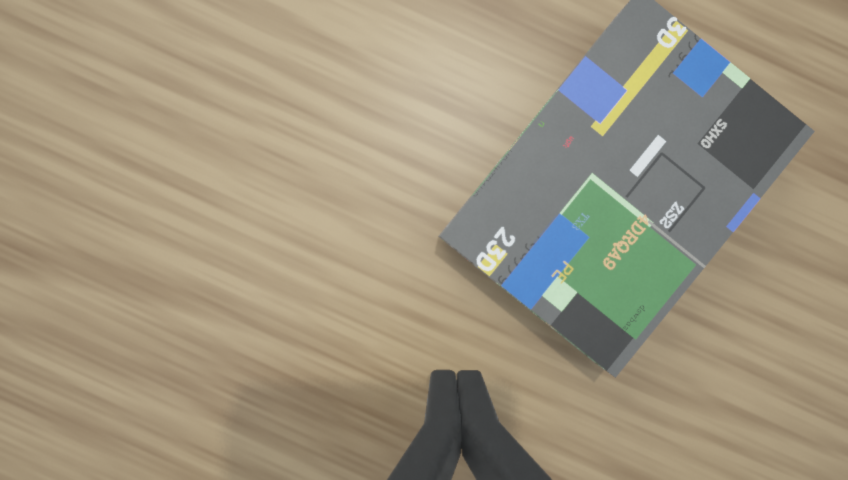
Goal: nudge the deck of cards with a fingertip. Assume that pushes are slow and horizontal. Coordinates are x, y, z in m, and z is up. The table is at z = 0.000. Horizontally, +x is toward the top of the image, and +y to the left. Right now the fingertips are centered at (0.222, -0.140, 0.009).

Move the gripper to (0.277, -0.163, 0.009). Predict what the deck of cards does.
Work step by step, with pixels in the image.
The push goes from (455, 388) to (535, 193).
In the image, it goes mostly up.
The center of mass is at (615, 186).
The push's line passes left of the center of mass.
Pushing up, left of the center of mass, turns it clockwise.
Answer: It slides, and turns clockwise by about 20° (seen from above).
